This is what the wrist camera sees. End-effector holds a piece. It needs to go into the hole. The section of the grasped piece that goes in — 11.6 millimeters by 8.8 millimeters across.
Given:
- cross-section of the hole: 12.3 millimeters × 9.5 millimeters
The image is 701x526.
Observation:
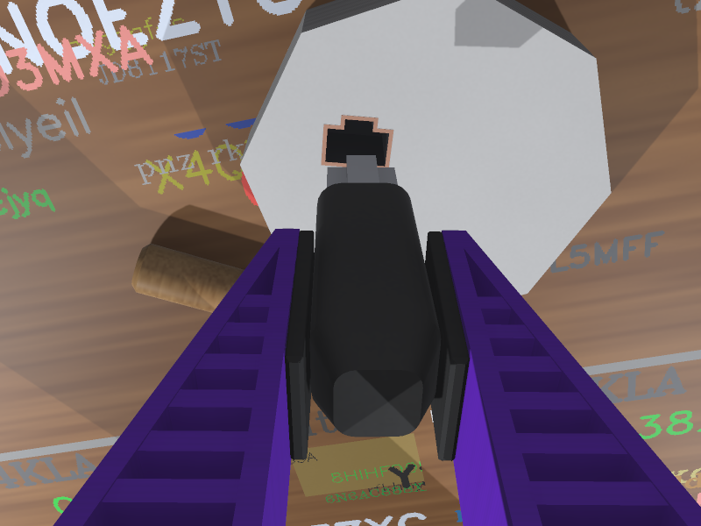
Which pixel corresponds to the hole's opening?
(356, 147)
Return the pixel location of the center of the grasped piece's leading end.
(360, 184)
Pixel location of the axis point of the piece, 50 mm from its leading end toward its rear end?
(374, 370)
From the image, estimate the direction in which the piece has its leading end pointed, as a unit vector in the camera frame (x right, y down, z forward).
[-0.02, -0.52, 0.86]
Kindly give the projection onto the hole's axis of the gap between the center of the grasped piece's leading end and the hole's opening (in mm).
19.6 mm
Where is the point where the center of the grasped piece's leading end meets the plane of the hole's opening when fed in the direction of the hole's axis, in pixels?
(359, 138)
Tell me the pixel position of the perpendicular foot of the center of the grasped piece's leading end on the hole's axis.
(357, 194)
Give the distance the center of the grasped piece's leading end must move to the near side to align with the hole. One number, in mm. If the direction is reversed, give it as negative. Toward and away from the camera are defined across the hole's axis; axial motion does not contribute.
-2.0
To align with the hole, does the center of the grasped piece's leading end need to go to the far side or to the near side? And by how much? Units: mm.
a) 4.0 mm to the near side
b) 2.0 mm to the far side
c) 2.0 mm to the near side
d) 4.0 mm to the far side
b
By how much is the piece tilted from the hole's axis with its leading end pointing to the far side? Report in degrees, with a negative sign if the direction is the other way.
3.3
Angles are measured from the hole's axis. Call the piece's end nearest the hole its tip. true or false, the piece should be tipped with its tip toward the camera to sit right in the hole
true
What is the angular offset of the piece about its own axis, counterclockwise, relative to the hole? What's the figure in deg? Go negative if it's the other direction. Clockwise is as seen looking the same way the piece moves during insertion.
4.2
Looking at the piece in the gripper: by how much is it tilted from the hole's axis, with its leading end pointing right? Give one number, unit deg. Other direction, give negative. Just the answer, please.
-1.1
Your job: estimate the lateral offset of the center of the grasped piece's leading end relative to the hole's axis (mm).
2.1 mm
